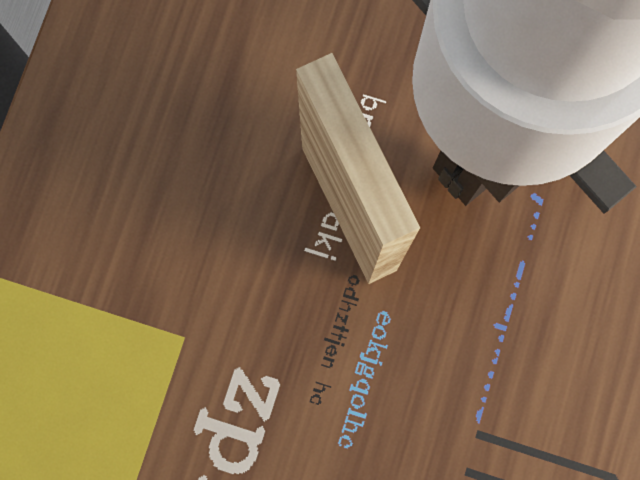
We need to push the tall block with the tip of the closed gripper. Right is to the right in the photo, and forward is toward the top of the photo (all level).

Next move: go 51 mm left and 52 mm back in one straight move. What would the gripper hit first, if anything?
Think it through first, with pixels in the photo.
Path of the gripper's tip: (461, 177) to (346, 292)
Height above the table: 11 mm to 11 mm
After 28 mm, a finger hits the tall block at (376, 141).
Answer: The tall block
